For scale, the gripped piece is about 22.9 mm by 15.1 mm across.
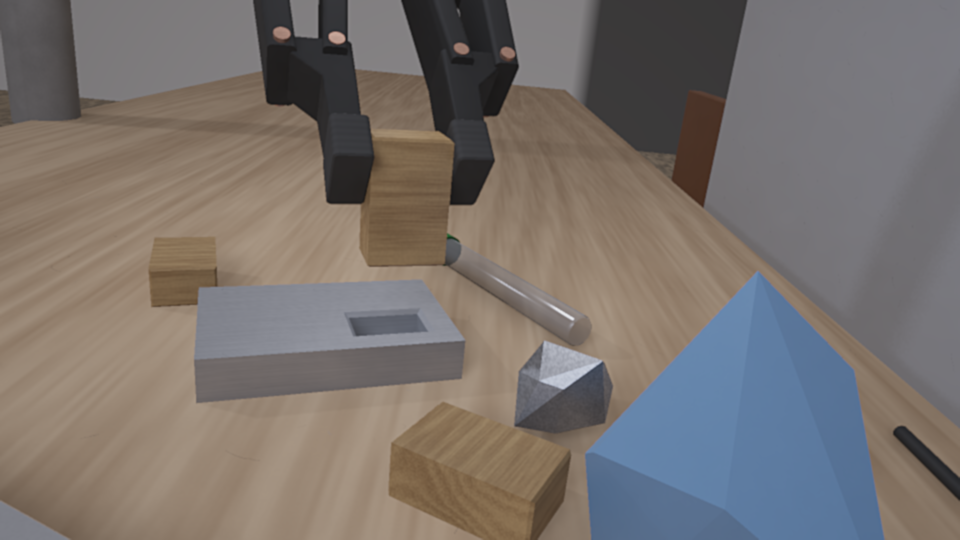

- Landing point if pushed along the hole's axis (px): (396, 337)
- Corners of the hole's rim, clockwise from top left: (348, 313), (417, 310), (429, 329), (357, 334)
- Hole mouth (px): (388, 321)
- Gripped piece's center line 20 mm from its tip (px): (404, 193)
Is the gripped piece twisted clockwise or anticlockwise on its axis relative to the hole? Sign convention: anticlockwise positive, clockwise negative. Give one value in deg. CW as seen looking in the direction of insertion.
-2
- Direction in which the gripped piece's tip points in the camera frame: [-0.09, 0.94, 0.34]
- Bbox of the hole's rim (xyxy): [348, 310, 429, 334]
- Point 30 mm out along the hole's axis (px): (393, 234)
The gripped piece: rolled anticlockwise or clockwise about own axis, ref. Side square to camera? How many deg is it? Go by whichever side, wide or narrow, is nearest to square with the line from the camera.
13° anticlockwise
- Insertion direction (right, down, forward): [-0.09, 0.94, 0.34]
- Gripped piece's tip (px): (401, 258)
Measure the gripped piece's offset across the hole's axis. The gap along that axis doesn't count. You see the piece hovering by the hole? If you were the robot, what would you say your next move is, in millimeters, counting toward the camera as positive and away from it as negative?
-11.3 mm
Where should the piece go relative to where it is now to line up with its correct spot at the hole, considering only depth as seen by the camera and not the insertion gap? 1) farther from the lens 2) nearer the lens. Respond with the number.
1
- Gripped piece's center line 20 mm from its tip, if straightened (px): (404, 193)
